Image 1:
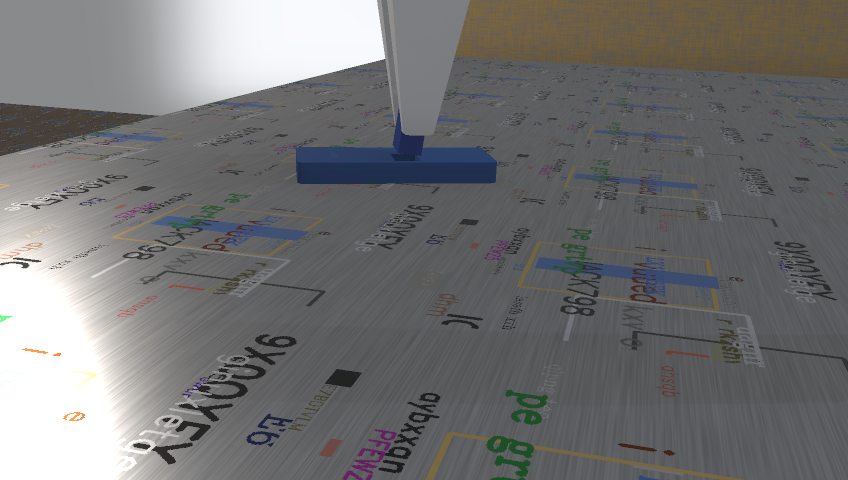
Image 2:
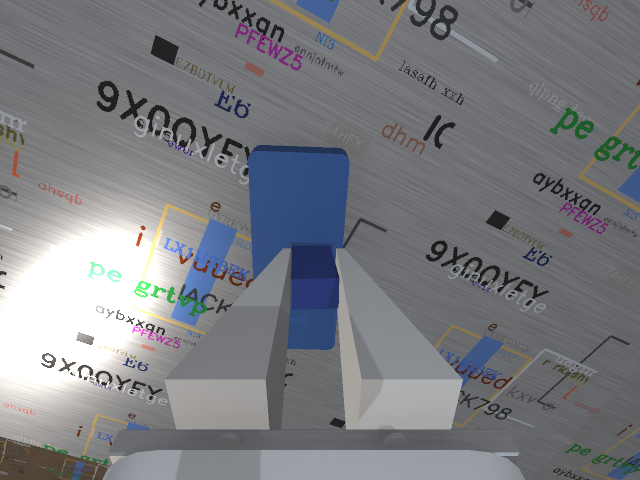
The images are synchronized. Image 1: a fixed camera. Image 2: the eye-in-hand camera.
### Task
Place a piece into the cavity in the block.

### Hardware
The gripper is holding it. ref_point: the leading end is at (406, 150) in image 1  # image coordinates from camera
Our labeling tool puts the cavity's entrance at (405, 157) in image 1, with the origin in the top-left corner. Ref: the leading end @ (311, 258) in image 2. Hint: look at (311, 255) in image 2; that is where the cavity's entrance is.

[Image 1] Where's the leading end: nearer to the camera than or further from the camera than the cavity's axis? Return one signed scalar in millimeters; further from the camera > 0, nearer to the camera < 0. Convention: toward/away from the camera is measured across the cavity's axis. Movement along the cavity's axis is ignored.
0.4
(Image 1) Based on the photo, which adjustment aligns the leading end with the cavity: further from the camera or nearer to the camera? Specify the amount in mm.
0.4 mm nearer
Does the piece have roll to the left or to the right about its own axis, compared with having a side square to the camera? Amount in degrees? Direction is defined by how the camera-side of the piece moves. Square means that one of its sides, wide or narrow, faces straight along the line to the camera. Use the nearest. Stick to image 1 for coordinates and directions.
12° right
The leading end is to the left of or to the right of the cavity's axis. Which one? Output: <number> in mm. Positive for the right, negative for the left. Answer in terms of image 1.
0.7
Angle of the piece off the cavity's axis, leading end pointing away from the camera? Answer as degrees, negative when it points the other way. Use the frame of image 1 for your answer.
2
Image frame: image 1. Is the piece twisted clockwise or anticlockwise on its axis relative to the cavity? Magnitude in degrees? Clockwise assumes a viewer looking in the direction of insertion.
2° anticlockwise
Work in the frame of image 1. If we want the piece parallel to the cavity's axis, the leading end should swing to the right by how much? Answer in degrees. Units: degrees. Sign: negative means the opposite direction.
8
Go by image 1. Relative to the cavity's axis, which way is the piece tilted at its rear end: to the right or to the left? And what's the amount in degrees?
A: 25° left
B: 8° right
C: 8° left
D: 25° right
B
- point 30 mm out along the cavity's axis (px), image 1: (406, 103)
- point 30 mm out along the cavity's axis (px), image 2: (311, 291)
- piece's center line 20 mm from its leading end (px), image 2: (313, 276)
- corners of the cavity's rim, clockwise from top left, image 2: (292, 242), (332, 243), (330, 269), (291, 267)
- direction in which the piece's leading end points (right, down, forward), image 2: [-0.05, -0.33, 0.94]
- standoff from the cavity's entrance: 3.8 mm
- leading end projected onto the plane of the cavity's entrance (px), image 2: (311, 254)
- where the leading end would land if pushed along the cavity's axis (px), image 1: (406, 157)
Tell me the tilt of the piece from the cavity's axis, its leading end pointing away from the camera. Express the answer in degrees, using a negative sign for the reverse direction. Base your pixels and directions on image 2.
7
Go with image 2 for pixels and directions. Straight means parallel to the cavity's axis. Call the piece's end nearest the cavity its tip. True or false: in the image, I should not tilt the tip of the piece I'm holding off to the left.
True
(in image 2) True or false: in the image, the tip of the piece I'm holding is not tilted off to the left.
False
